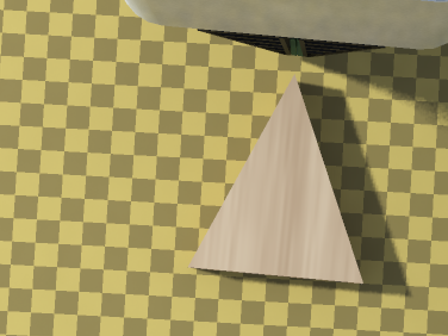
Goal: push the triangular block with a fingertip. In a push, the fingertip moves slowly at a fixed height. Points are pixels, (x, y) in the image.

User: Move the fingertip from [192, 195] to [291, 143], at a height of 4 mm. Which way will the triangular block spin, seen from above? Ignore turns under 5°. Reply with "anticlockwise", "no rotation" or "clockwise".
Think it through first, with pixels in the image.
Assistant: In the image, it goes mostly right.
The center of mass is at [282, 209].
The push's line passes above the center of mass.
Pushing right, above the center of mass, turns it clockwise.
Answer: clockwise
